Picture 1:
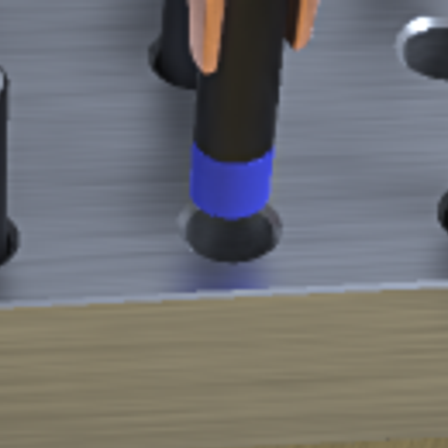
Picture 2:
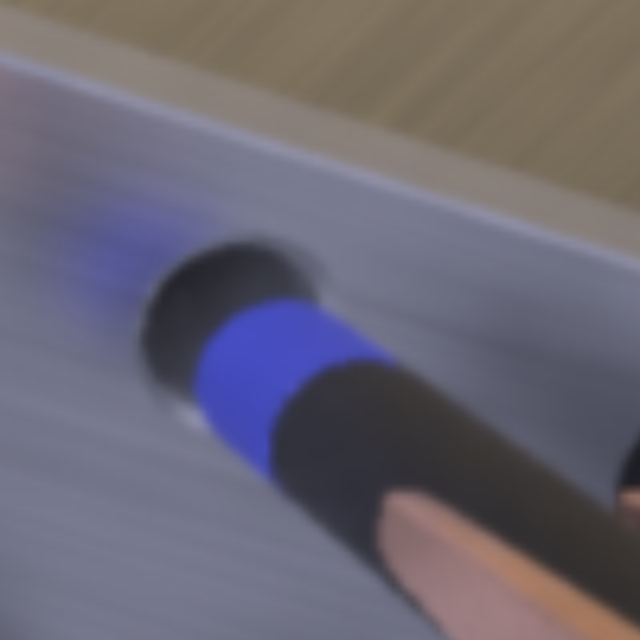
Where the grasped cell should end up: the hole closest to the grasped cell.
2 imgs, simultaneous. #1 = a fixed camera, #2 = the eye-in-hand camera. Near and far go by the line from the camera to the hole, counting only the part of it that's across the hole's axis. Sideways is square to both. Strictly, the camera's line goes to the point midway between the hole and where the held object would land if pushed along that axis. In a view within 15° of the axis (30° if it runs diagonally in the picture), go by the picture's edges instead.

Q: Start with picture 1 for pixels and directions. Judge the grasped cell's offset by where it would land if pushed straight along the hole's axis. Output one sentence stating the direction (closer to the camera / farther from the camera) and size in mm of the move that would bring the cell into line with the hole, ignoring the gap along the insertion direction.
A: Move it 0.8 mm closer to the camera.
